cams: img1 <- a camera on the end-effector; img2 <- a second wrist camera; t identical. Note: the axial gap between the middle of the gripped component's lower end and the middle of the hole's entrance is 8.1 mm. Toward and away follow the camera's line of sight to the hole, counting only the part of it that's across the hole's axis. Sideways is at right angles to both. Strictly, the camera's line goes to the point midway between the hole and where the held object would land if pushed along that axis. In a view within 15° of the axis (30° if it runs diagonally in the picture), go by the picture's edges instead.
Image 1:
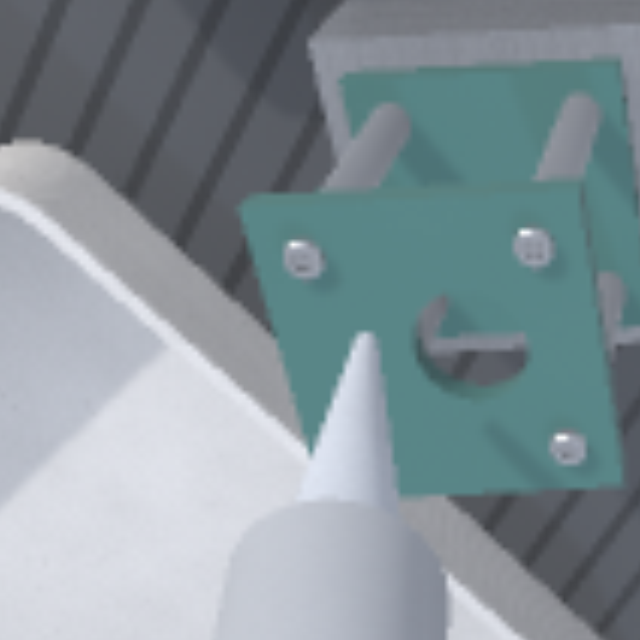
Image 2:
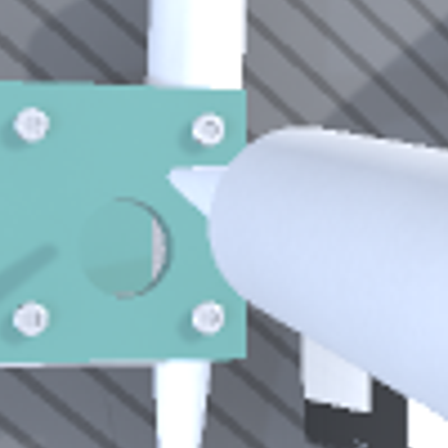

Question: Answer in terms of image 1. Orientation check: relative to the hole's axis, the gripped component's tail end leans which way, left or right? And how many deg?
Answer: Right, 8°
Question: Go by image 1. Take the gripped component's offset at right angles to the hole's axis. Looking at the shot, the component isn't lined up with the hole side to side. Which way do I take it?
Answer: Right
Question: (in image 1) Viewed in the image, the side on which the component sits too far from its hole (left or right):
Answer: Left
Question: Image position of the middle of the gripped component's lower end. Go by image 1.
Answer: (366, 342)
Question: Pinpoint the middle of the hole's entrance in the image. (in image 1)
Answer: (470, 347)
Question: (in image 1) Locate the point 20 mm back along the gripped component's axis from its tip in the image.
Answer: (356, 433)
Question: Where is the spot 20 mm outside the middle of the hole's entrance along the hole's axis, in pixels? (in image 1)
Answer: (439, 428)
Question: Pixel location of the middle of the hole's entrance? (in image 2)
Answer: (125, 248)
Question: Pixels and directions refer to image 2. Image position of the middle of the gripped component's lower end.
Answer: (177, 176)
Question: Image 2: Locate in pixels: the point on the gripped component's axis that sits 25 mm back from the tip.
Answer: (233, 197)
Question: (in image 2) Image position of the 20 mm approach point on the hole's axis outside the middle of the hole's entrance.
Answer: (168, 245)
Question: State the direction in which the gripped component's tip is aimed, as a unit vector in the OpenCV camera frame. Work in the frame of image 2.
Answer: [-0.26, -0.18, 0.95]
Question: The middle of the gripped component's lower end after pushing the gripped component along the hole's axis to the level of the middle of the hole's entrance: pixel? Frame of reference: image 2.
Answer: (159, 180)
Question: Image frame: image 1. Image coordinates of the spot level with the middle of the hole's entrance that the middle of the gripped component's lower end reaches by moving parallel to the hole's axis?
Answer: (382, 312)
